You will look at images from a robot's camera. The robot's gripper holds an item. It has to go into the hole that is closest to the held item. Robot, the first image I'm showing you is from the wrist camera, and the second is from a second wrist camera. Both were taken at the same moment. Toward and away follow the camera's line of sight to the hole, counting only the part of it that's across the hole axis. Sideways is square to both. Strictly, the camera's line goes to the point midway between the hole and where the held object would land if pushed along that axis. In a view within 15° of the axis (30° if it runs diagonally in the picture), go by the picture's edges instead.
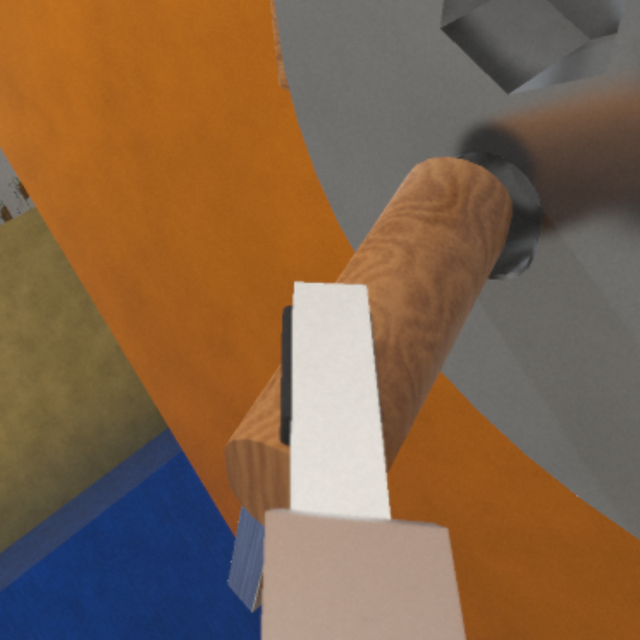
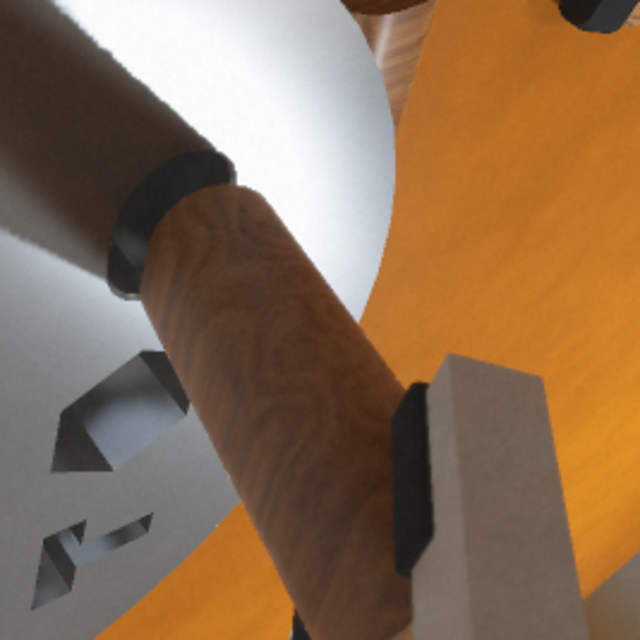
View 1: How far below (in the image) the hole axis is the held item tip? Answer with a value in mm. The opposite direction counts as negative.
-4.1
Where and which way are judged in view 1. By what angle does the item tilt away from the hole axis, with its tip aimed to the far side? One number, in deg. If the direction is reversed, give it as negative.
+2.6
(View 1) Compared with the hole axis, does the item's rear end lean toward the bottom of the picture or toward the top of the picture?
Down
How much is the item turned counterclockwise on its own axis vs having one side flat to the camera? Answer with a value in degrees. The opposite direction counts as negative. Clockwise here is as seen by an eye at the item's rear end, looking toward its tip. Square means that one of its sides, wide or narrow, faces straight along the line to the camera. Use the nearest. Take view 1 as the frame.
+14.4
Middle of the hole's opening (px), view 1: (484, 217)
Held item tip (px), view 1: (453, 214)
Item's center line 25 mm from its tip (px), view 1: (406, 294)
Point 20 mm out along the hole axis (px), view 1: (426, 261)
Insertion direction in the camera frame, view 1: [0.77, -0.45, 0.45]
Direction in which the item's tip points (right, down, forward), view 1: [0.58, -0.62, 0.54]
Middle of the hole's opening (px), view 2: (172, 228)
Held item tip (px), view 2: (207, 260)
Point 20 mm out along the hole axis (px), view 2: (245, 311)
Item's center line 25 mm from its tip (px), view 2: (272, 365)
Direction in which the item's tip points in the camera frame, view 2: [-0.33, -0.61, 0.72]
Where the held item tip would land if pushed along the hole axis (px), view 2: (185, 235)
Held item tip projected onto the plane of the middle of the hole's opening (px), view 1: (471, 201)
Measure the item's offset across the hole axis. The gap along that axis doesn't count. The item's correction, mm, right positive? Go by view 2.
-0.9 mm
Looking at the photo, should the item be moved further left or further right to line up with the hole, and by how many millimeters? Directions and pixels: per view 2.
Further left, 0.9 mm
